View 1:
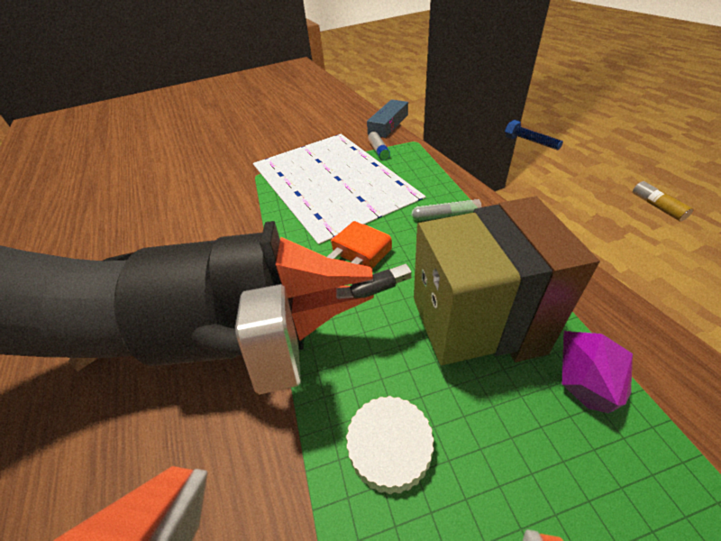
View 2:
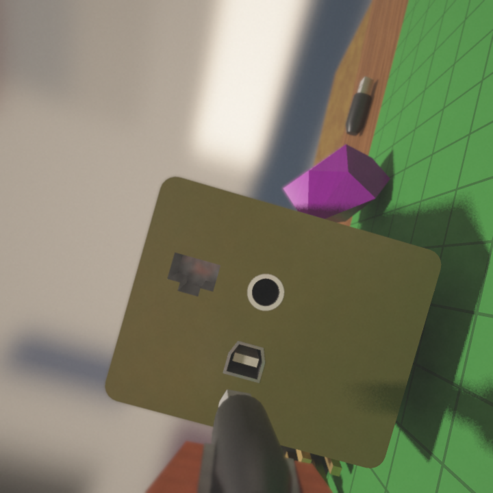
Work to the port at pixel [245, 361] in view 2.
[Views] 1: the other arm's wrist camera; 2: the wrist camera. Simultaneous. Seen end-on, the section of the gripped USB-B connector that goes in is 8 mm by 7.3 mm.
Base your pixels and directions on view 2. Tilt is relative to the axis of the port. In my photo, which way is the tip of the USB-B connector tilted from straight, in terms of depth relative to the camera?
Away from the camera
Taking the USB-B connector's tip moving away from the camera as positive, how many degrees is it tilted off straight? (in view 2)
10°
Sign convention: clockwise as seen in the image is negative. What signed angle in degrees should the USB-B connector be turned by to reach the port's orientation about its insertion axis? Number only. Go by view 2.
-4
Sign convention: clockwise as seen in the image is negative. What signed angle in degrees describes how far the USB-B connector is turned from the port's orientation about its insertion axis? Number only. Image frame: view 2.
4
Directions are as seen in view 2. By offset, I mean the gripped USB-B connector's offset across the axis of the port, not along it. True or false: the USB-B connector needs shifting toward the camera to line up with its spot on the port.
True
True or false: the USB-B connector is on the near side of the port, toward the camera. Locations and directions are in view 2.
False
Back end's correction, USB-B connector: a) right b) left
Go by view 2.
b
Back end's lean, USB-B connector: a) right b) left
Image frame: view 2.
a
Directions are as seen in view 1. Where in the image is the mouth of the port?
[424, 278]
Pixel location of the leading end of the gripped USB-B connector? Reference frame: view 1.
[408, 271]
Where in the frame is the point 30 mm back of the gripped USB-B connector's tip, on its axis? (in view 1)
[366, 287]
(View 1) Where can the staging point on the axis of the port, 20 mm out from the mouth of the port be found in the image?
[393, 285]
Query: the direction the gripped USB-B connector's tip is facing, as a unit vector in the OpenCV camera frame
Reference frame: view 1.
[0.92, -0.32, 0.22]
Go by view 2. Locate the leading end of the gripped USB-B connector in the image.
[235, 407]
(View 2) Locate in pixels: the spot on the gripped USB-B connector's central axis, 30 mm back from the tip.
[248, 481]
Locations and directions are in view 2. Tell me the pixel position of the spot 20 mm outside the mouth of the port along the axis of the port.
[249, 400]
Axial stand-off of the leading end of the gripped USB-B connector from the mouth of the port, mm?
7.6 mm
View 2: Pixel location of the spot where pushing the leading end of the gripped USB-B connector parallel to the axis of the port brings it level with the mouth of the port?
[235, 391]
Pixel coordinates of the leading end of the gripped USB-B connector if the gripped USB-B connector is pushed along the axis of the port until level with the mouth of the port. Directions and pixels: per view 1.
[420, 269]
